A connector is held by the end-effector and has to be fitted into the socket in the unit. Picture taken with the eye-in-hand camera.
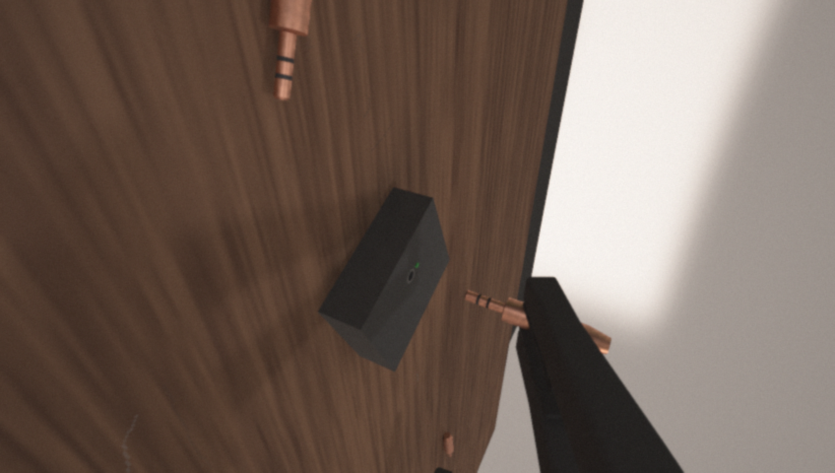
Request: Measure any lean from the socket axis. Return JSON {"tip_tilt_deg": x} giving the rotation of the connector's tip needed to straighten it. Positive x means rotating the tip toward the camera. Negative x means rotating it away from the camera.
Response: {"tip_tilt_deg": -3.0}

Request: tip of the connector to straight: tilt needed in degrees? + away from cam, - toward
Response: +3.0°
